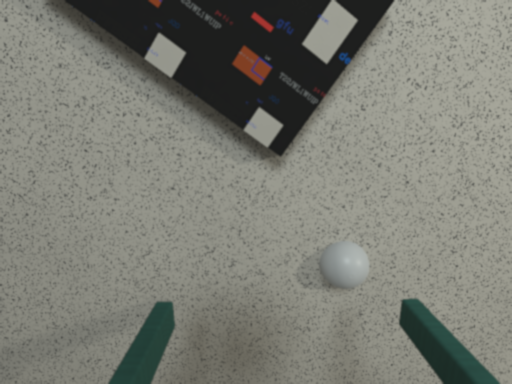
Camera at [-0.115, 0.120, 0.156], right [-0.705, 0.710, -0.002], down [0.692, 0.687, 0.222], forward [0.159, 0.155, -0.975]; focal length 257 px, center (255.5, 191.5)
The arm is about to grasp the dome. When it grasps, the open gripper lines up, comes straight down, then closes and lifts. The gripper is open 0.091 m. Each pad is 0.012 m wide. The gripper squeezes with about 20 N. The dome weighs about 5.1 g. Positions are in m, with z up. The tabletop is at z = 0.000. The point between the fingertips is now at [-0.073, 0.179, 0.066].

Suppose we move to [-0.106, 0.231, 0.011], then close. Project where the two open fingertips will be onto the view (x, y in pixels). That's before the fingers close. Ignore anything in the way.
[299, 273] and [446, 271]

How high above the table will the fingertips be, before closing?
0.011 m

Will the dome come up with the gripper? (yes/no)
no
